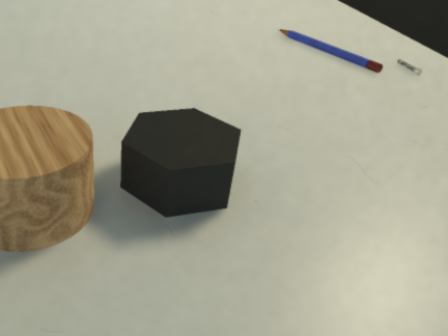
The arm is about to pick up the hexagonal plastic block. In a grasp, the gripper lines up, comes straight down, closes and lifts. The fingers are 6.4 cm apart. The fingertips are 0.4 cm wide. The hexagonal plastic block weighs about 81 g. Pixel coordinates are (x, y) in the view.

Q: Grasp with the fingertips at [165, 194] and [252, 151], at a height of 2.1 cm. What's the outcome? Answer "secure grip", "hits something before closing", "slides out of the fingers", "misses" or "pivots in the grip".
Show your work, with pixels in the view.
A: Way in: clear.
The fingers overlap it by 0.9 cm from their tips.
They meet a corner or a slope.
That's too steep for friction to hold.
Answer: slides out of the fingers
